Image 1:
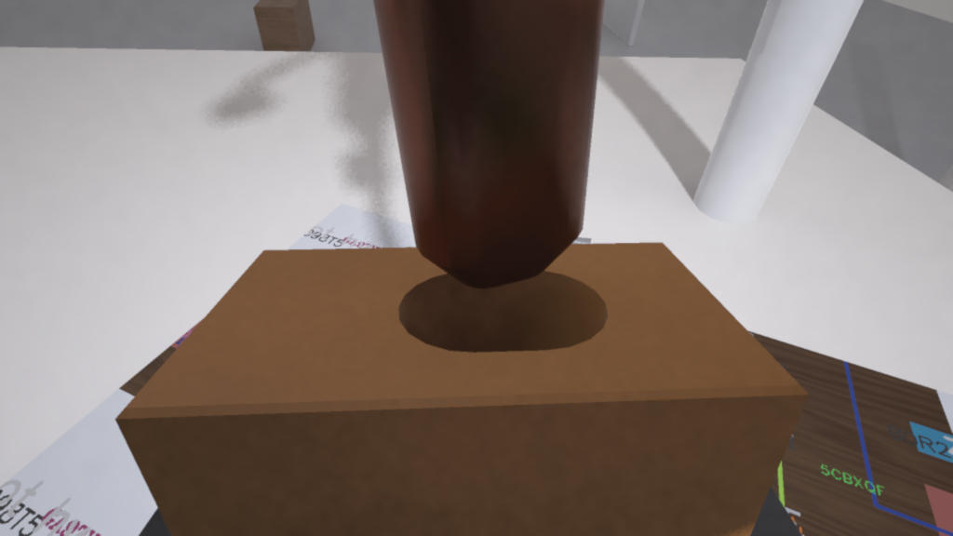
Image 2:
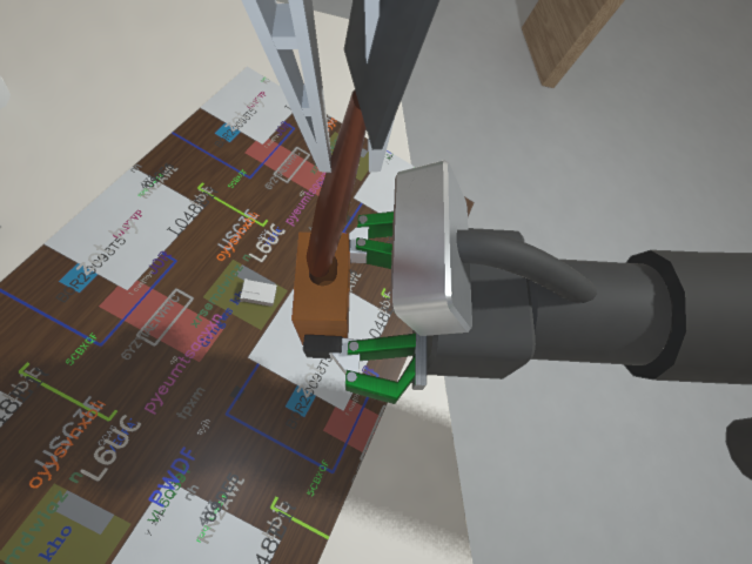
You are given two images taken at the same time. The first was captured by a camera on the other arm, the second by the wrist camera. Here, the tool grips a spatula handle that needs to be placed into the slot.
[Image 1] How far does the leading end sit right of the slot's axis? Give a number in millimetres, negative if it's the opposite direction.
-0.3
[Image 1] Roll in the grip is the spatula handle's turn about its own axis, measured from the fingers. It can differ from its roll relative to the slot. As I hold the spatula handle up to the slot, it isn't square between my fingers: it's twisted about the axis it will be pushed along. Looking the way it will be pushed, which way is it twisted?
Counterclockwise
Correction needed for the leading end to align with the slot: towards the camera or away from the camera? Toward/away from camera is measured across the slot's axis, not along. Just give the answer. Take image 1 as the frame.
towards
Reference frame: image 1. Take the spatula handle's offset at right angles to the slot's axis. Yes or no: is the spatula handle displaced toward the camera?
No
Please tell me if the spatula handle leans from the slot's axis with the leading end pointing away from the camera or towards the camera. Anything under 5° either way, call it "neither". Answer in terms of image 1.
away
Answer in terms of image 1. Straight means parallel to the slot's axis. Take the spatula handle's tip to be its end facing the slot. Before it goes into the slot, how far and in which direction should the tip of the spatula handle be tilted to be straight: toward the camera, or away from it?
11° toward the camera
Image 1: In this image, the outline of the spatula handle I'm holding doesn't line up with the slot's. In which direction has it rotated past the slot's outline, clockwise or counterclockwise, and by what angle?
Counterclockwise, 15°.
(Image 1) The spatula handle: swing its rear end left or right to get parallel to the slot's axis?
right
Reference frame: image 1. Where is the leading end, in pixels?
[500, 263]
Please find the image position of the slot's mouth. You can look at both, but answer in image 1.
[502, 304]
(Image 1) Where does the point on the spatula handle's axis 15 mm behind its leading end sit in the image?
[494, 100]
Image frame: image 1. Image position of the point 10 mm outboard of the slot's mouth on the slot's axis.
[505, 197]
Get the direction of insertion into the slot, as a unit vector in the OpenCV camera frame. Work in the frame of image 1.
[0.00, 0.89, 0.45]
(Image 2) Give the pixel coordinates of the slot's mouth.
[323, 268]
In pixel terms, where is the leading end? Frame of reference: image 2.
[317, 265]
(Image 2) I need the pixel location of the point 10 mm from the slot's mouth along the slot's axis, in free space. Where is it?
[321, 258]
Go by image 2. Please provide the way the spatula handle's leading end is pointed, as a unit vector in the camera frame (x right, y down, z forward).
[-0.23, 0.34, 0.91]
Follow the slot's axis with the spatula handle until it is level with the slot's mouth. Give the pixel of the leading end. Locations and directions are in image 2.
[317, 268]
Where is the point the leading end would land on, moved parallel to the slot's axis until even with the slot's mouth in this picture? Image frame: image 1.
[500, 289]
